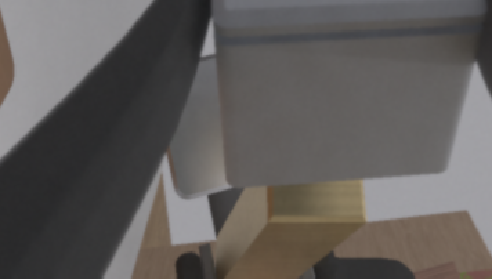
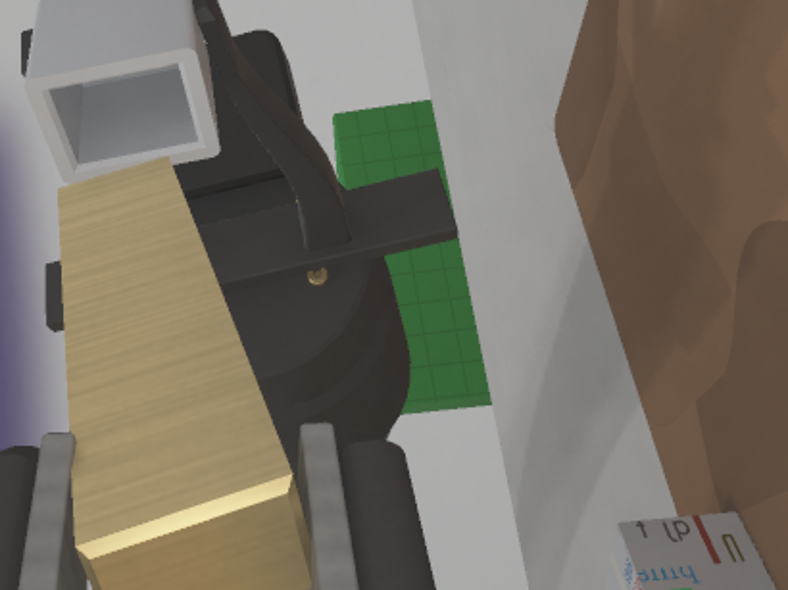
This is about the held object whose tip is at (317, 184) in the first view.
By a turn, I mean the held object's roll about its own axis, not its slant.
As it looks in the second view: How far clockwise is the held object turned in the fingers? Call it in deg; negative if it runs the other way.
-12

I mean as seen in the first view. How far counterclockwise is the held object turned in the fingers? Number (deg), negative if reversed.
-12

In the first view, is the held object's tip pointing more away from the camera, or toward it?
Toward

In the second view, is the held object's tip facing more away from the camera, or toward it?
Away
